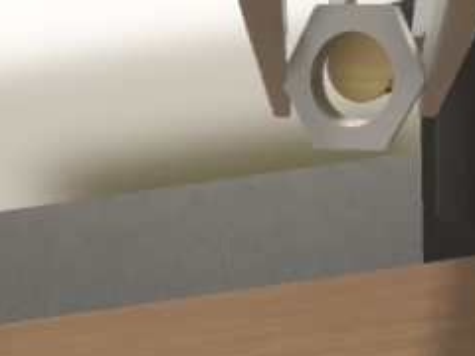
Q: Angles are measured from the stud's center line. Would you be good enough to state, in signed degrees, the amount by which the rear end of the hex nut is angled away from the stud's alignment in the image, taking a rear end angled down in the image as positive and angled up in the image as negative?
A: -3°
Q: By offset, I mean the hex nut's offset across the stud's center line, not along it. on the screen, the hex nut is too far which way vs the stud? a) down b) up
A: a
